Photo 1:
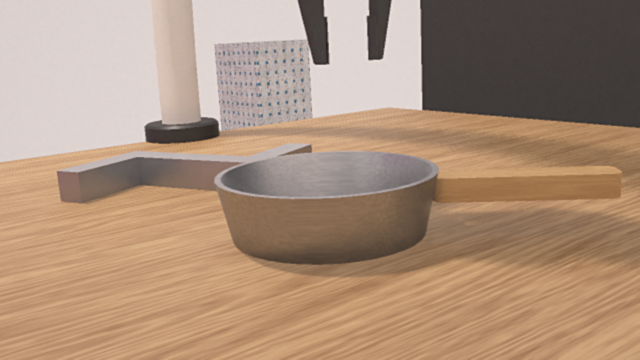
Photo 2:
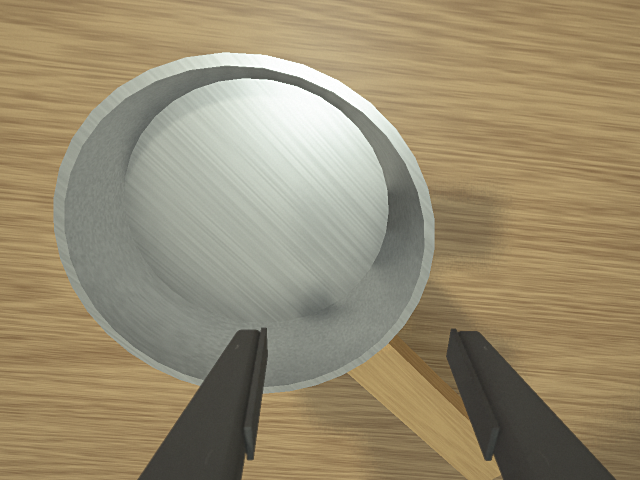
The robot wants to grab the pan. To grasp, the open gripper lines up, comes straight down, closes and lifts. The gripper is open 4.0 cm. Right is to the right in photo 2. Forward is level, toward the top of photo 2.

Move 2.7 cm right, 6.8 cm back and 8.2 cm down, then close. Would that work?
No.

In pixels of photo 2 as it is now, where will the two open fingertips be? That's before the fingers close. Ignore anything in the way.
(353, 344) and (443, 344)

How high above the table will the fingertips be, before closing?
1.5 cm
